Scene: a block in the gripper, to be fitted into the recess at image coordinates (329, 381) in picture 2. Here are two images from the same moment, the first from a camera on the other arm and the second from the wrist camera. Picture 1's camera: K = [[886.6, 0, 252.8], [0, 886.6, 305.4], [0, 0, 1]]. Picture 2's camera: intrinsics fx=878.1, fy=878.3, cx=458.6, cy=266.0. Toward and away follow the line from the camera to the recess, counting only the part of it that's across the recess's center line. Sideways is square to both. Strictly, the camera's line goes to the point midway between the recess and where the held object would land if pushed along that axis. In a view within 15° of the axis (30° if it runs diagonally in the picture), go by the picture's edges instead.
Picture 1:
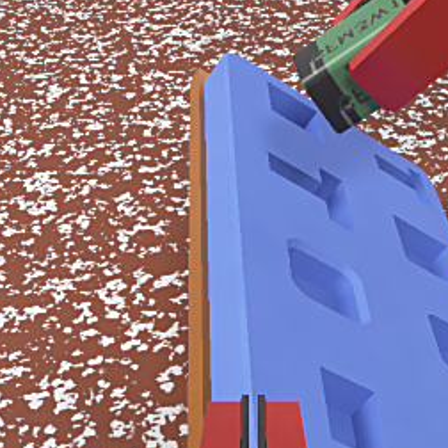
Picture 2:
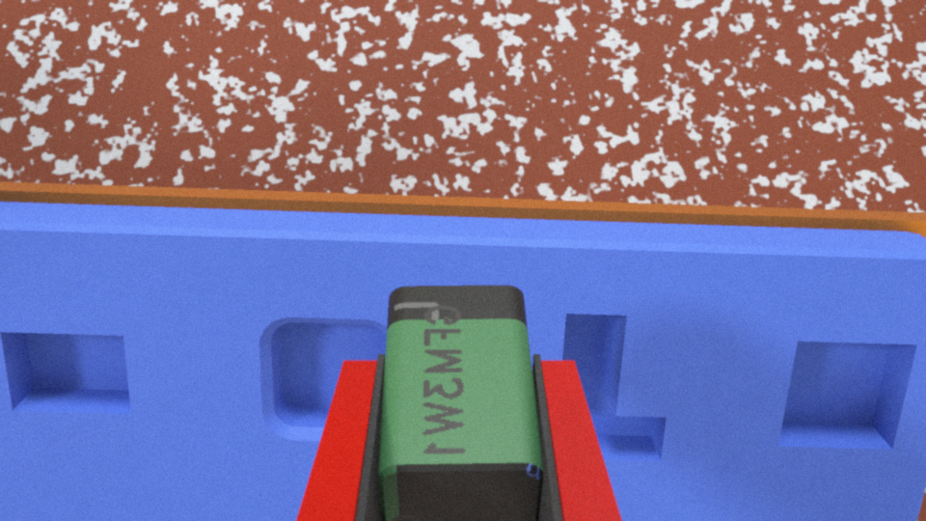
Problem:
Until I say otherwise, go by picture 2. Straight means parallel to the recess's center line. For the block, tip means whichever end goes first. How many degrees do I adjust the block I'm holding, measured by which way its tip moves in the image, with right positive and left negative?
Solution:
4°

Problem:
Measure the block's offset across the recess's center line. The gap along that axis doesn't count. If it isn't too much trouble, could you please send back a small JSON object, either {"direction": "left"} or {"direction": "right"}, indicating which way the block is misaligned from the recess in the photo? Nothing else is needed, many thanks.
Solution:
{"direction": "right"}

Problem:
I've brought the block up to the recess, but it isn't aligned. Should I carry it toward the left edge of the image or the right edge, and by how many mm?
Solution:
The left edge, 20.4 mm

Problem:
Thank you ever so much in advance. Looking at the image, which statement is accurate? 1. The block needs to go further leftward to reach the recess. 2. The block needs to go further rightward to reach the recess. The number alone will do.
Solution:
1

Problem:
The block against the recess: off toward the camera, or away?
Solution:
toward the camera

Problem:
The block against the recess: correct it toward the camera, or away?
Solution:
away

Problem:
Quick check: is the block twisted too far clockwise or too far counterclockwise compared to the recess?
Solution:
counterclockwise

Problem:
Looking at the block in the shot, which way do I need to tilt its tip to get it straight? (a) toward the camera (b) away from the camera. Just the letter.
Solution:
b

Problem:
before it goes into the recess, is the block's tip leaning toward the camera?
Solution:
yes

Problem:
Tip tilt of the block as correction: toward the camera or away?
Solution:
As correction, the tip should be tilted 21° away from the camera.
